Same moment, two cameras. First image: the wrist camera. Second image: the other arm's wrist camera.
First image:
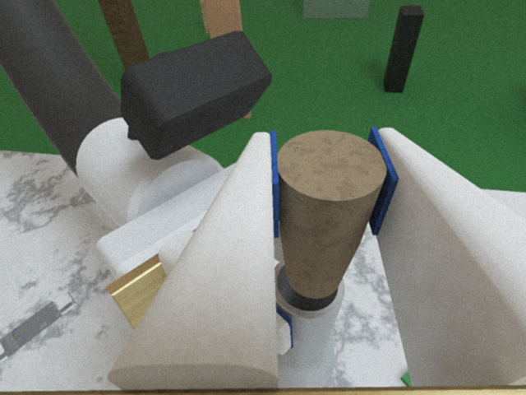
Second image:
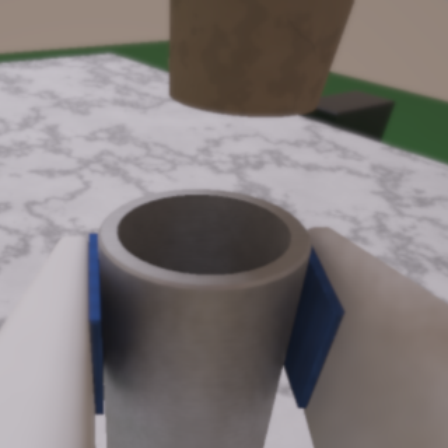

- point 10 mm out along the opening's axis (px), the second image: (209, 147)
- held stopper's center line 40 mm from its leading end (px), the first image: (328, 172)
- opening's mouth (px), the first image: (307, 282)
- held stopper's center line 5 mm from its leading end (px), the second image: (250, 46)
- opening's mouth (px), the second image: (201, 229)
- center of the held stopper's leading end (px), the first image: (313, 272)
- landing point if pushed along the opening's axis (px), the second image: (227, 214)
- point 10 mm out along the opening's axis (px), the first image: (310, 265)
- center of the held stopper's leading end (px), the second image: (241, 97)

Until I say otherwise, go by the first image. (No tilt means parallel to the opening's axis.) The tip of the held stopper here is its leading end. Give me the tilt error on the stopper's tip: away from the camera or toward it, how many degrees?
Away from the camera, 4°

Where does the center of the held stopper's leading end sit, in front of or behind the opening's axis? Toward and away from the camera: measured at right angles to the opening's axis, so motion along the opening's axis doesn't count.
in front

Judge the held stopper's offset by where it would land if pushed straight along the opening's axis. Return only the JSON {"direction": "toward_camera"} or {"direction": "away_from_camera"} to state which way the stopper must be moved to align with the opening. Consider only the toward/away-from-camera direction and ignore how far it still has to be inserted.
{"direction": "away_from_camera"}

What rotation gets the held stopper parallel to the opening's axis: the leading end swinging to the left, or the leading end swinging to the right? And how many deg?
left, 1 deg

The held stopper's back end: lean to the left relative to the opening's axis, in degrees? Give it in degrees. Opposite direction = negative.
1
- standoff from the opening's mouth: 14 mm
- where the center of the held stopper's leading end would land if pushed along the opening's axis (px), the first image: (309, 297)
